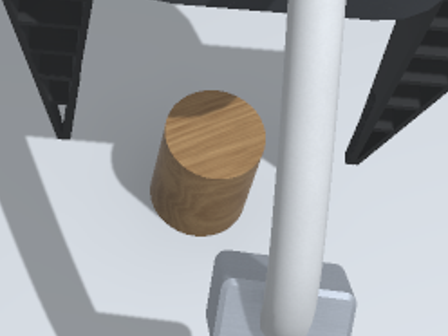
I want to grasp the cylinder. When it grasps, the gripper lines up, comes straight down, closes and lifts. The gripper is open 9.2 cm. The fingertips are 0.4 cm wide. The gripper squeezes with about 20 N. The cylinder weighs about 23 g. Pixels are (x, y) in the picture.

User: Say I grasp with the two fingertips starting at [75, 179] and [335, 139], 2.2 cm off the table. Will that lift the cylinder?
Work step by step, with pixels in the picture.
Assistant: Way in: clear.
The fingers overlap it by 2.2 cm from their tips.
Width at the pads: 3.2 cm
Once gripped, the pads press on it head-on.
Weight: about 23 g
Center of mass: [206, 164], 0.2 cm horizontally from the middle of where it's gripped
The pads can hold that.
Answer: Yes
